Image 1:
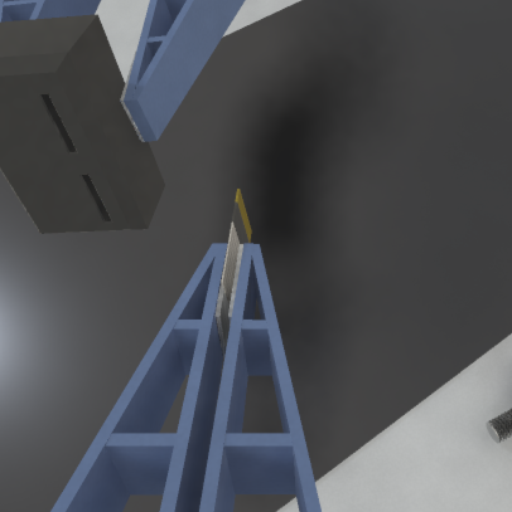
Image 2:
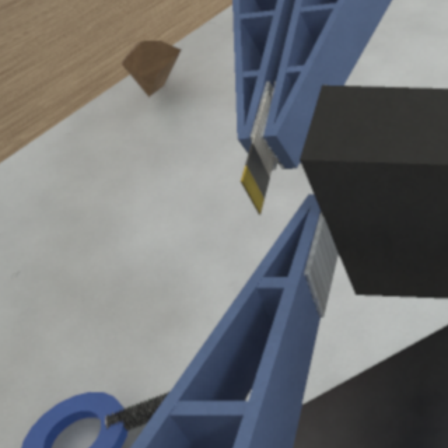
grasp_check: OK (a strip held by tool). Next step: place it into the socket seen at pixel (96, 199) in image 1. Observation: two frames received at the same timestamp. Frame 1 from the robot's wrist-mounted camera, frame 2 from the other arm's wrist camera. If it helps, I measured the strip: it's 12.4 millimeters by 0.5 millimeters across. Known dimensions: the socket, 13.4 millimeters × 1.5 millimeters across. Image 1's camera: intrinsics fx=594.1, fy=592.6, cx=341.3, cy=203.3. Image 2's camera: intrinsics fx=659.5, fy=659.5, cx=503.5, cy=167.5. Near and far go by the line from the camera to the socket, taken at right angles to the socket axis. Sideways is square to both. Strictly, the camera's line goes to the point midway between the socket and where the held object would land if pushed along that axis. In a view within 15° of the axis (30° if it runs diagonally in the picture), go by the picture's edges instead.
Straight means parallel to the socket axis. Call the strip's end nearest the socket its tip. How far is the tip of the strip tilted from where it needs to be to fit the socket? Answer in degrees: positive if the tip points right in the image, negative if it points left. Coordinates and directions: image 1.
-3°

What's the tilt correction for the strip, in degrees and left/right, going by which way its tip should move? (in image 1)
3° right

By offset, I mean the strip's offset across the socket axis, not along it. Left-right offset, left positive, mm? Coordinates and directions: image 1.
-29.3 mm

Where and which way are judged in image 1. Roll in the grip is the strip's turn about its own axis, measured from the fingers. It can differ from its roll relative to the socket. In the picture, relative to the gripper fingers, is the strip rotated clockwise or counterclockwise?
It's rotated counterclockwise.

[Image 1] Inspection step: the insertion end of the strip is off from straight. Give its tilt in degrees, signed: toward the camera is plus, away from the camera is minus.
-2°
